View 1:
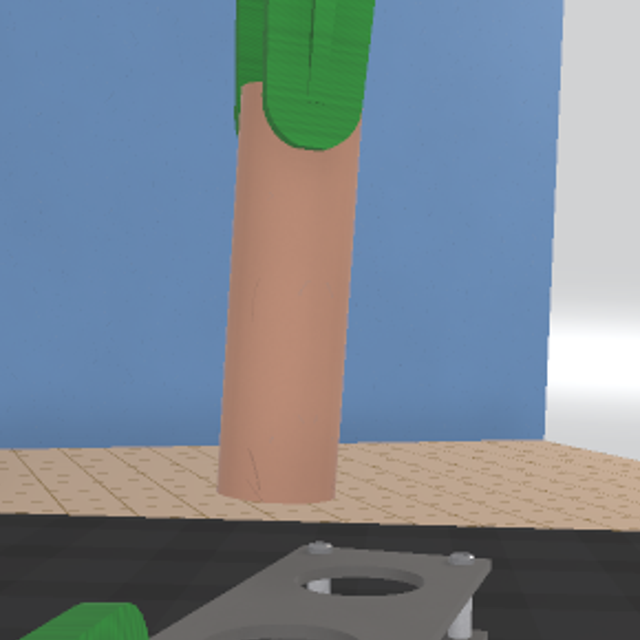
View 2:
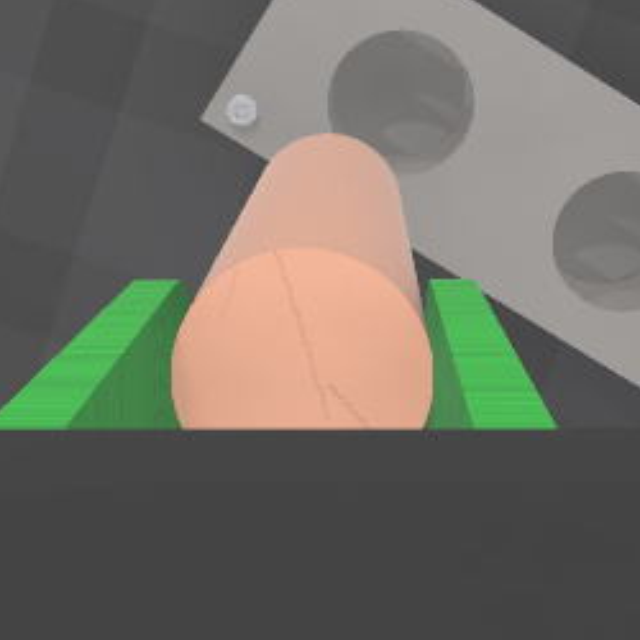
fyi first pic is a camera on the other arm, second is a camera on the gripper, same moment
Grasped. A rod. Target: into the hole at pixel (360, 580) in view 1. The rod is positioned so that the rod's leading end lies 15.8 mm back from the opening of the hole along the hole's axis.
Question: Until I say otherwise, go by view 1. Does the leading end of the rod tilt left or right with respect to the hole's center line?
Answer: left
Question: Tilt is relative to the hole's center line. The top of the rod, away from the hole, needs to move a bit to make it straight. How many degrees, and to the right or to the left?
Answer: 2.4° to the left
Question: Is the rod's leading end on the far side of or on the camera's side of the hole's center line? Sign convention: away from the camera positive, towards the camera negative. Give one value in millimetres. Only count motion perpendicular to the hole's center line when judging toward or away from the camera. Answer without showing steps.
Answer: 8
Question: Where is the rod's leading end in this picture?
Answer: (276, 493)
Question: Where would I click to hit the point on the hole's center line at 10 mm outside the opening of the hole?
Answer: (362, 530)
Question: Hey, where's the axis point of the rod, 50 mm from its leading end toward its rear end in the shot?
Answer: (292, 246)
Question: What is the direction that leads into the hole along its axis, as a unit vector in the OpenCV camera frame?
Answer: [-0.04, 1.00, 0.09]
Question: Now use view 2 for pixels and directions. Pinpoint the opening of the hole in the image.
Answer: (400, 103)
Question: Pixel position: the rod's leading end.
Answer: (328, 205)
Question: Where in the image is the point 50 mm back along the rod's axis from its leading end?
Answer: (315, 288)
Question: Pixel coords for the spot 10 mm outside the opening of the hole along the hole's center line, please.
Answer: (402, 111)
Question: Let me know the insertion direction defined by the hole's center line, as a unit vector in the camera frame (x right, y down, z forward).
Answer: [0.01, -0.14, 0.99]
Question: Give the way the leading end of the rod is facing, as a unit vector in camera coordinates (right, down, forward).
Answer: [0.00, -0.10, 1.00]
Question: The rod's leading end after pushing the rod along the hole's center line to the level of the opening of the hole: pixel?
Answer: (331, 184)
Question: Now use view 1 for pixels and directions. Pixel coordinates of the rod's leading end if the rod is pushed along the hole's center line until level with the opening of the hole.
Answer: (274, 570)
